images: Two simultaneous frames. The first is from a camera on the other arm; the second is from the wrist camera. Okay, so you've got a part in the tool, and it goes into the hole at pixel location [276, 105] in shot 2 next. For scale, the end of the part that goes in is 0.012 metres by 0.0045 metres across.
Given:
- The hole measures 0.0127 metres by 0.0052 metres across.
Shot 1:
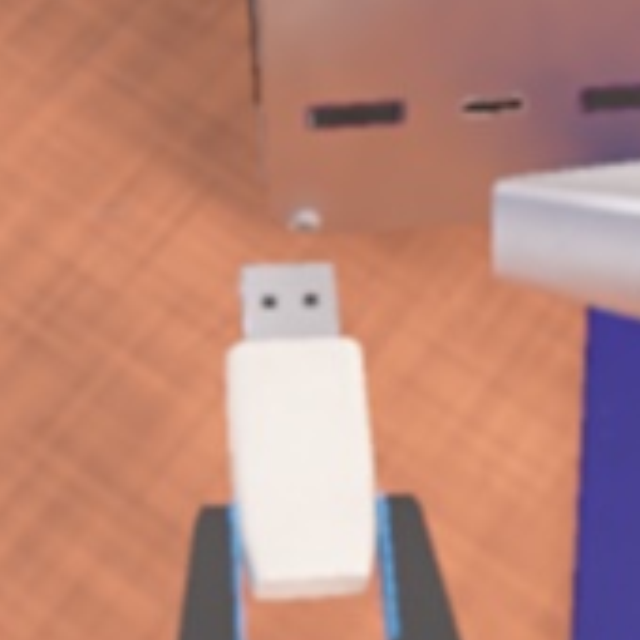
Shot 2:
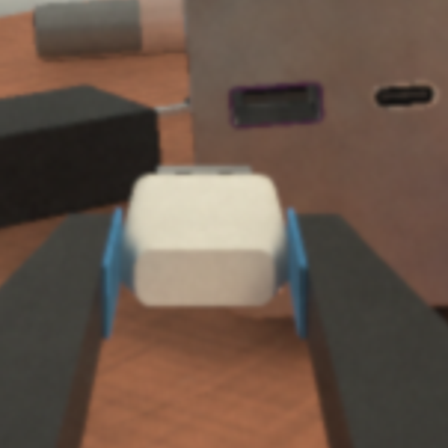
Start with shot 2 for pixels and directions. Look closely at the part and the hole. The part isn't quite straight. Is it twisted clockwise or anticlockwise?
clockwise
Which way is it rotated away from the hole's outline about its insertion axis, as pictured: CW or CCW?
CW
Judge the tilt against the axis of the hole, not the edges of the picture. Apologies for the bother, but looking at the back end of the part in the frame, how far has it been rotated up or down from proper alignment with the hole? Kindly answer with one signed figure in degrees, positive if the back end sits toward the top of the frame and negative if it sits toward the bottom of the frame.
+3°
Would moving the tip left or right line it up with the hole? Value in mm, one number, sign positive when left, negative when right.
-10.5
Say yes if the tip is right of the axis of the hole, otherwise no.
No
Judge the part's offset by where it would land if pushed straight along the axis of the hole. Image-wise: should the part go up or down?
Up
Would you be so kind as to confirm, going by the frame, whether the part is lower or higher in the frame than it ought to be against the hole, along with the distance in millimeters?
Lower, 5.9 mm
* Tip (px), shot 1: [285, 272]
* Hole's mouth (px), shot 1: [356, 115]
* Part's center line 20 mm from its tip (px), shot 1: [297, 410]
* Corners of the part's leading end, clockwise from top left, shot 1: [240, 265], [332, 261], [330, 280], [239, 284]
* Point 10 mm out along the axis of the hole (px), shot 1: [362, 178]
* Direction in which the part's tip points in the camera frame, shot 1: [-0.12, -0.75, 0.65]
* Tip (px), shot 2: [204, 182]
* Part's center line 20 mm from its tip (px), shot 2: [204, 219]
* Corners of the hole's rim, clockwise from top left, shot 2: [231, 90], [318, 84], [321, 119], [234, 125]
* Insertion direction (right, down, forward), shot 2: [0.00, -0.12, 0.99]
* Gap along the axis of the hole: 20.4 mm
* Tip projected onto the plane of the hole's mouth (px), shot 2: [204, 144]
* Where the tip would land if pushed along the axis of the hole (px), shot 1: [276, 140]
